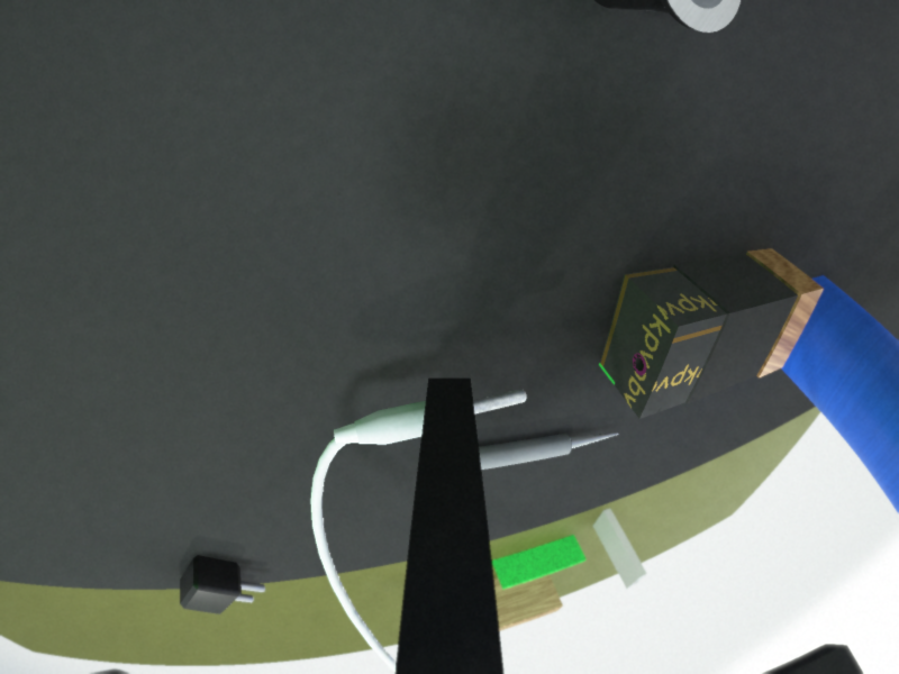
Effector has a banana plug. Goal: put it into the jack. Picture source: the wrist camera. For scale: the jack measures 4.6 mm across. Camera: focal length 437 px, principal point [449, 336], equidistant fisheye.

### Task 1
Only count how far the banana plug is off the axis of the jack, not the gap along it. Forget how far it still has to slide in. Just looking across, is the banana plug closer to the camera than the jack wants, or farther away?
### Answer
farther away
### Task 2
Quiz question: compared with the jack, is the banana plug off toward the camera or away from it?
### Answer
Away from it
